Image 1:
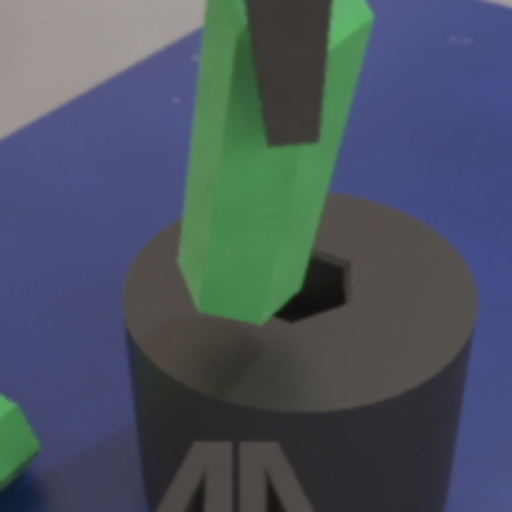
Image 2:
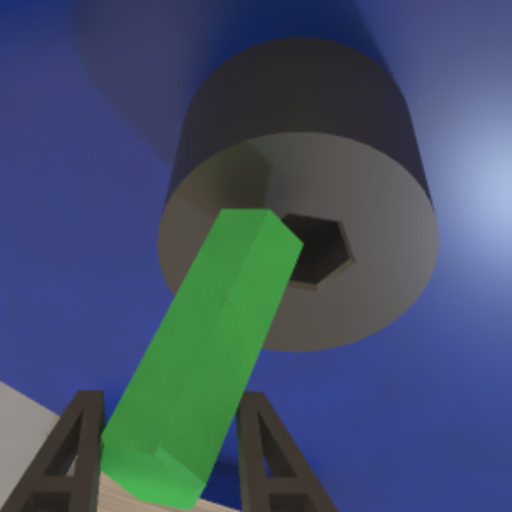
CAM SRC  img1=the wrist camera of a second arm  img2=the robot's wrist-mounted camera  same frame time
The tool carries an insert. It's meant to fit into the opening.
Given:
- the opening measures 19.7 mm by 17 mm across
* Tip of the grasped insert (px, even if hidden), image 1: [238, 279]
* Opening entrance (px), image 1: [292, 280]
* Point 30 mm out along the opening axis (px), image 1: [295, 119]
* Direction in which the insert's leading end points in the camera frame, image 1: [-0.12, 0.58, 0.81]
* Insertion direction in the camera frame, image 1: [0.02, 0.77, 0.64]
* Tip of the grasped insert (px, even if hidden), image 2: [257, 239]
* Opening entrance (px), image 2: [303, 253]
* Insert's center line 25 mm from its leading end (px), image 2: [212, 335]
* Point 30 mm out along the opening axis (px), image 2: [305, 358]
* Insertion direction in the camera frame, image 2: [0.12, -0.67, 0.74]
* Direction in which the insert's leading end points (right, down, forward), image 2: [0.37, -0.71, 0.60]
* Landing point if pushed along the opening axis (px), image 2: [258, 213]
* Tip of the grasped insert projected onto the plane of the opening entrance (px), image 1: [239, 322]
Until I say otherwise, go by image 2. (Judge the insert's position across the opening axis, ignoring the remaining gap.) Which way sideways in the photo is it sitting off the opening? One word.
left
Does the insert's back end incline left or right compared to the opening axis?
Left
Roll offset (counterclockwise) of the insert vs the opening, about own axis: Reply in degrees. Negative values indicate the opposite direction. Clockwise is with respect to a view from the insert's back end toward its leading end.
24
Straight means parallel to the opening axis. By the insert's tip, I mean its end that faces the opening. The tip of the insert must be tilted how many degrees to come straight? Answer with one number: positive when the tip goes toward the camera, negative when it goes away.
-6°
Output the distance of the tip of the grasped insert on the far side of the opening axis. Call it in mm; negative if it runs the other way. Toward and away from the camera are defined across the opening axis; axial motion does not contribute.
-10
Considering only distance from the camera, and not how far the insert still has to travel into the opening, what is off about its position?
It is too close to the camera
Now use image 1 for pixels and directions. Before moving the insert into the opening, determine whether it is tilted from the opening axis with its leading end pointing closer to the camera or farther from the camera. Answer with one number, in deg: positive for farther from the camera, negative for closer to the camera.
15
